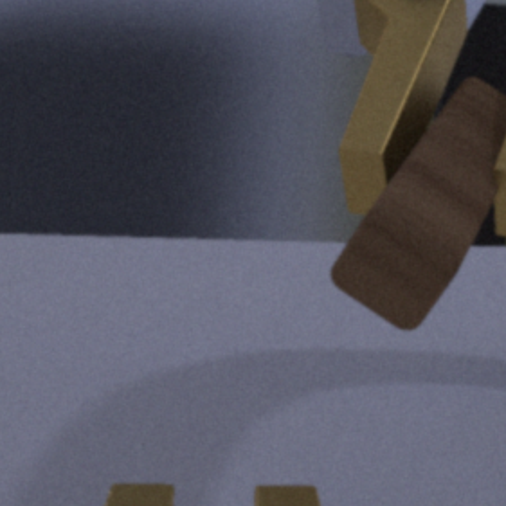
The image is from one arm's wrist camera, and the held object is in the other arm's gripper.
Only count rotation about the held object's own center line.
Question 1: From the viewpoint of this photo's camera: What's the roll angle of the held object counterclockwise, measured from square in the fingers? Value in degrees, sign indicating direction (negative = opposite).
-29
